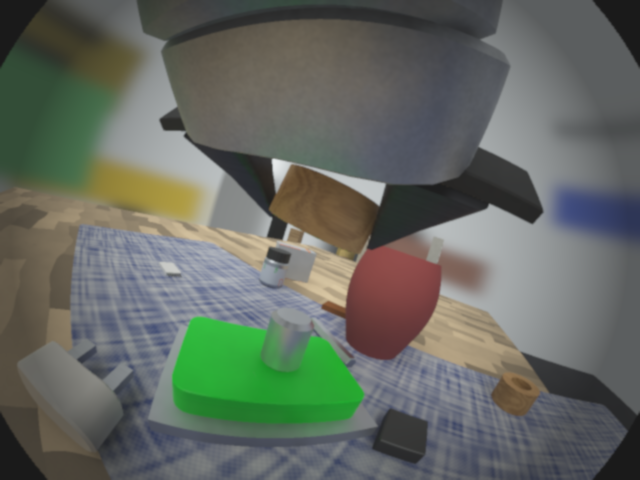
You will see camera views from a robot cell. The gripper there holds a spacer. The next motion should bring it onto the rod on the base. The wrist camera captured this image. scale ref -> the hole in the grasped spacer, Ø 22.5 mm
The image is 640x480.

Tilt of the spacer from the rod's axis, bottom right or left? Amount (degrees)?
8° left
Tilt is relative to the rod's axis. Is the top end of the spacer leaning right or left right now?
Right
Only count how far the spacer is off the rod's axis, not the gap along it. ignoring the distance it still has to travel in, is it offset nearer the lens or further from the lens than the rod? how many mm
further from the lens, 3.4 mm
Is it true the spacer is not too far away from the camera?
No
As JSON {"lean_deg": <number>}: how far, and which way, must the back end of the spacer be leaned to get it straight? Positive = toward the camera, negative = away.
{"lean_deg": -4}
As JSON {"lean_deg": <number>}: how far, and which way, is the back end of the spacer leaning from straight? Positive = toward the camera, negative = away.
{"lean_deg": 4}
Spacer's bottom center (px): [315, 230]
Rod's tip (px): [294, 315]
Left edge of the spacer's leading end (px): [270, 208]
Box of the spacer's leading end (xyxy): [268, 208, 359, 254]
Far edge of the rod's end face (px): [296, 309]
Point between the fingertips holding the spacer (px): [319, 228]
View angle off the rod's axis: 66°
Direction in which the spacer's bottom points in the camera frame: [-0.44, 0.89, 0.13]
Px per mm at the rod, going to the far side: 0.9
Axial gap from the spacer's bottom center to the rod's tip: 36.2 mm
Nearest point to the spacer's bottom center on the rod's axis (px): [320, 232]
